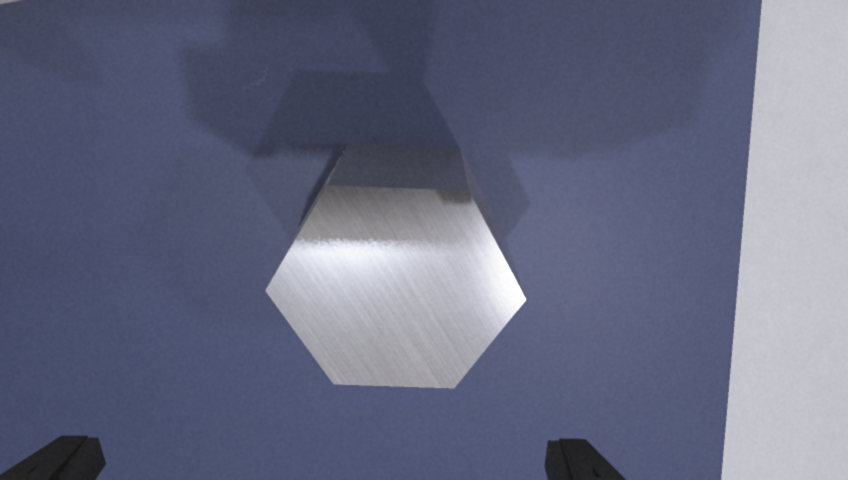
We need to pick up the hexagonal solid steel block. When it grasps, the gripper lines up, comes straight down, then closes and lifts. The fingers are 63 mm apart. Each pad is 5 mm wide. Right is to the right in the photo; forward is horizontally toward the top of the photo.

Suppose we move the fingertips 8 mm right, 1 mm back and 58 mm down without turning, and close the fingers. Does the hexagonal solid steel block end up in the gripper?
Yes.

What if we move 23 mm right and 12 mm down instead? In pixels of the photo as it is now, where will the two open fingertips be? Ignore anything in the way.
[282, 394] and [670, 396]

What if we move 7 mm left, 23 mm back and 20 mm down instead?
[152, 461] and [480, 463]

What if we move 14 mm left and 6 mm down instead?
[29, 421] and [444, 423]

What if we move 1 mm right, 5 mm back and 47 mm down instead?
[221, 306] and [504, 308]

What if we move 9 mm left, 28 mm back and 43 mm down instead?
[189, 403] and [462, 404]

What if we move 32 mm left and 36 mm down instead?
[39, 315] and [352, 317]
